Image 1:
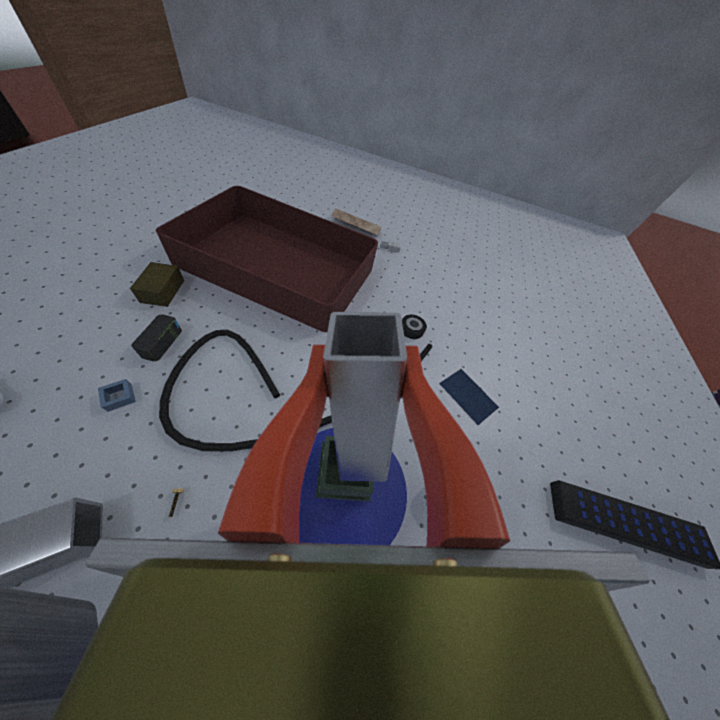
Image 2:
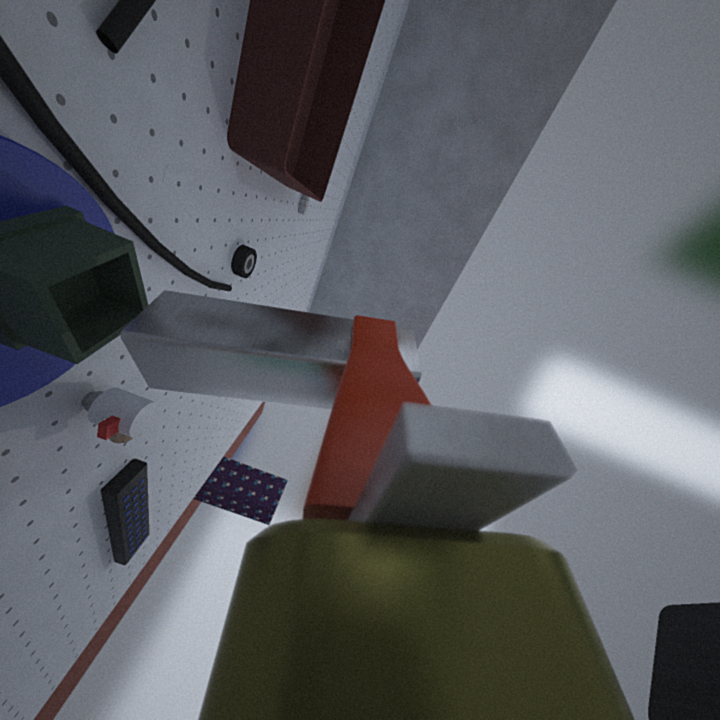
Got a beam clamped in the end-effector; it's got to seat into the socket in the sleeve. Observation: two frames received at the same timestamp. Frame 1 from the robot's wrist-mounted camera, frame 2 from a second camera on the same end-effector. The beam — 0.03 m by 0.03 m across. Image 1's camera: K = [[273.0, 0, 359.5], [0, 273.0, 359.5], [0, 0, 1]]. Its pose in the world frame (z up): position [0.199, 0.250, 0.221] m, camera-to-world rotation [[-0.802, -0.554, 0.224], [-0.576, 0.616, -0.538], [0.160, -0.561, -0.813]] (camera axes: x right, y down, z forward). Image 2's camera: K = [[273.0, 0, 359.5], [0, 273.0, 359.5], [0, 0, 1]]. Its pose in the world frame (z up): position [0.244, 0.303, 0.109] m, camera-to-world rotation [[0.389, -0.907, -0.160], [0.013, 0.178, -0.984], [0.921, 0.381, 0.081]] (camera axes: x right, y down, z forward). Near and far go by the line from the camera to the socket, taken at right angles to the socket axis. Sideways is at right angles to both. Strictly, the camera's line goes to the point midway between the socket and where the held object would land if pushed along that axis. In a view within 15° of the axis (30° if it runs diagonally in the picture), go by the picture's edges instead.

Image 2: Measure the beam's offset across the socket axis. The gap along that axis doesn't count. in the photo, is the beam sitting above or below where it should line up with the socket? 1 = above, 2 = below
2
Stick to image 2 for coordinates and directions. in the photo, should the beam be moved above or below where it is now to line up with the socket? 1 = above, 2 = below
1
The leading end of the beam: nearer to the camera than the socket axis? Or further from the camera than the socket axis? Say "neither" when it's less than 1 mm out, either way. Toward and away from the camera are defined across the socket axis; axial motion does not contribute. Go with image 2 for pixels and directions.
Further
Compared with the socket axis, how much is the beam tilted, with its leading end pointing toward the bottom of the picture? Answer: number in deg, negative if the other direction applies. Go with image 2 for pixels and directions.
14
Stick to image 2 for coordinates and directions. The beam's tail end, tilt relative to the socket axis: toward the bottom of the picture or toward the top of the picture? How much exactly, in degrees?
Up, 14°
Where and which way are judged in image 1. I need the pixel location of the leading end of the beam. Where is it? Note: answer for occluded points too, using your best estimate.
[363, 458]
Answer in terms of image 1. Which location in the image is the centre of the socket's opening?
[348, 462]
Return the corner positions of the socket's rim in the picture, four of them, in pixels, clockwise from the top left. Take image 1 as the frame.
[329, 440], [369, 443], [368, 487], [325, 483]
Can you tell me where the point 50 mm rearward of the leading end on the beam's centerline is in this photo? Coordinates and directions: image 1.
[364, 414]
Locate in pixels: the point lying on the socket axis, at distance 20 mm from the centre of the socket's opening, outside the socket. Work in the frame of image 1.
[352, 455]
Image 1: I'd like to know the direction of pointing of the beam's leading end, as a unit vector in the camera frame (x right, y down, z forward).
[0.00, 0.72, 0.70]
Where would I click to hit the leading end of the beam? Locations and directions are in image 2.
[158, 339]
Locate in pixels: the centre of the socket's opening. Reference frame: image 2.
[105, 302]
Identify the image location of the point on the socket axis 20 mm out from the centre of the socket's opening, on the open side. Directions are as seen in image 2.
[156, 322]
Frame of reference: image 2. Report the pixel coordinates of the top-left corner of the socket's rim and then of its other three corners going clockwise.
[47, 287], [128, 252], [144, 312], [82, 353]
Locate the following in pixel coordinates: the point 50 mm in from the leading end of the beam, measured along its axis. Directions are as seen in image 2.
[282, 356]
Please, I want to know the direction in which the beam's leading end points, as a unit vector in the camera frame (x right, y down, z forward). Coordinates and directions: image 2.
[-0.99, -0.14, -0.10]
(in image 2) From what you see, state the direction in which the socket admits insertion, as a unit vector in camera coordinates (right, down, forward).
[-0.92, -0.38, -0.08]
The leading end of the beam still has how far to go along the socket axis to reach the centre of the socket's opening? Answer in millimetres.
20.9 mm
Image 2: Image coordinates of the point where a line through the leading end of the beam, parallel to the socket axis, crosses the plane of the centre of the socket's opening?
[107, 319]
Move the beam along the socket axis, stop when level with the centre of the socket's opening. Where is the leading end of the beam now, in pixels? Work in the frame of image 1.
[358, 465]
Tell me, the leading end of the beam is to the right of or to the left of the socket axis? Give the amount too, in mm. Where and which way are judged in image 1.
Right, 7.3 mm
